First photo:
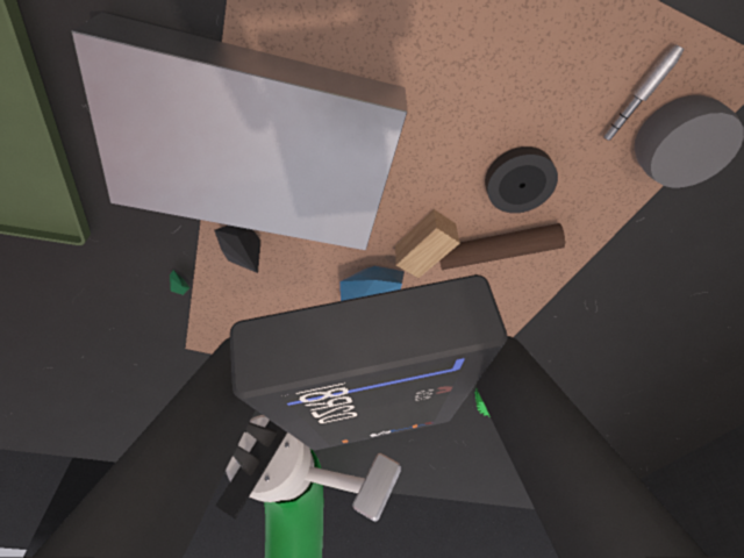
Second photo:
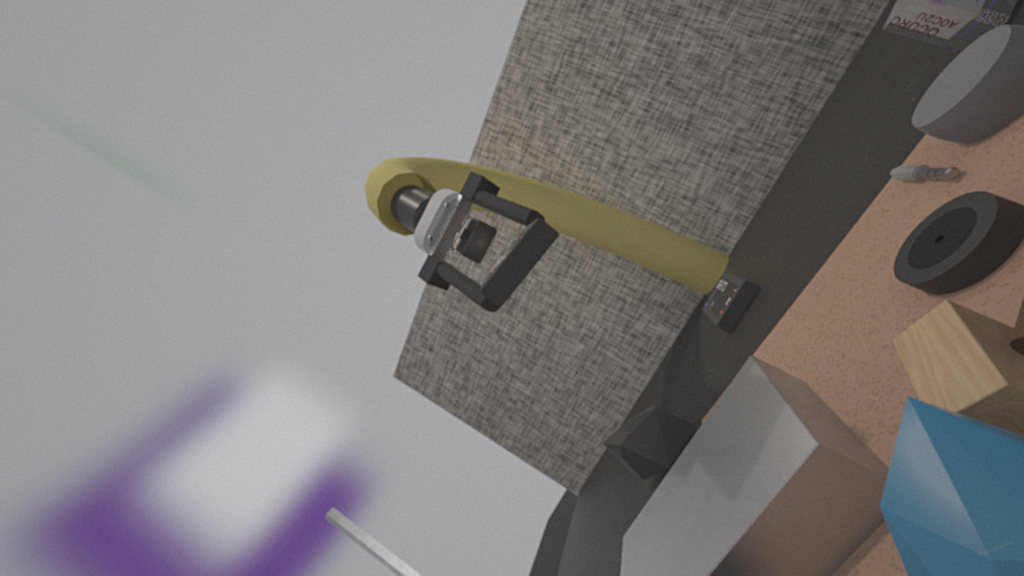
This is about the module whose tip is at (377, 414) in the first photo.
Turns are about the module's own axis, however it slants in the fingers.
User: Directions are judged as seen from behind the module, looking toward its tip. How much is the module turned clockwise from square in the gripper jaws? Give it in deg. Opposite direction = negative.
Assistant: -11
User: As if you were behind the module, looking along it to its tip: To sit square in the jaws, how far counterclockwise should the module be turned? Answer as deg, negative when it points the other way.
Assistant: -11
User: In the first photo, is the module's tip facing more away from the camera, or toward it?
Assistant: away
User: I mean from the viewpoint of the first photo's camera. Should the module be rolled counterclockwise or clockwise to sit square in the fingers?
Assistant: clockwise
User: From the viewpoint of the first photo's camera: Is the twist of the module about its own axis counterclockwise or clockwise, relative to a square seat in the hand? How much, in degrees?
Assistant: counterclockwise, 11 deg
